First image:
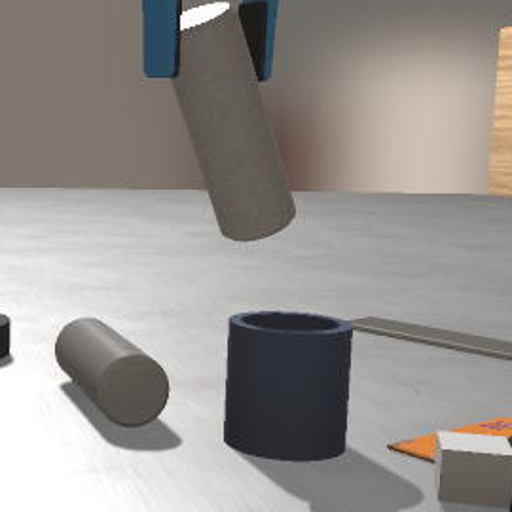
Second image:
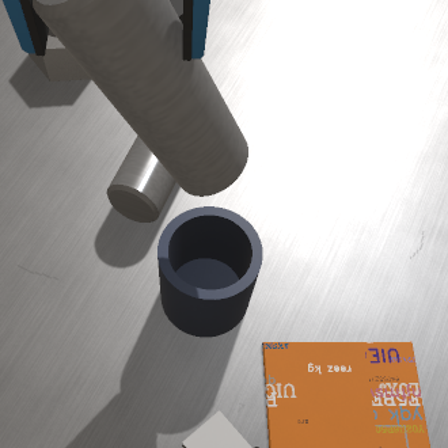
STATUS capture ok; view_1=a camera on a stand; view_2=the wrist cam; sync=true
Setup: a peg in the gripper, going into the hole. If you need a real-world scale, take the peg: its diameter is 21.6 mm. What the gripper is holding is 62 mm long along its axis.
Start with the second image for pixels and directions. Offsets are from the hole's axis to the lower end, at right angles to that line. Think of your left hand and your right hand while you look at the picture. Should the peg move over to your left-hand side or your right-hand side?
It should move over to the right-hand side.

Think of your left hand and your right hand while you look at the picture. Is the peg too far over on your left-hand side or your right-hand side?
It's too far over on the left-hand side.

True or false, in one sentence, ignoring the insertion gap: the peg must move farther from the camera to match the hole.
False, it must not move farther from the camera.

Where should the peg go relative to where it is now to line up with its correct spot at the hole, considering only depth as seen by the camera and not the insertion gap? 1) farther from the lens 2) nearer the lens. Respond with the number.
2

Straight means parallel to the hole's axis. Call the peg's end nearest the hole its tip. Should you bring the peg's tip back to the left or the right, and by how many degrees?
The left, 27°

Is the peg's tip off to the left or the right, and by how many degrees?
The right, 27°

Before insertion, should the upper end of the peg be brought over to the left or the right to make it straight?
right

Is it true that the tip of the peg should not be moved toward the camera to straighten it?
No

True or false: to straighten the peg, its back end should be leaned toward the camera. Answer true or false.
false
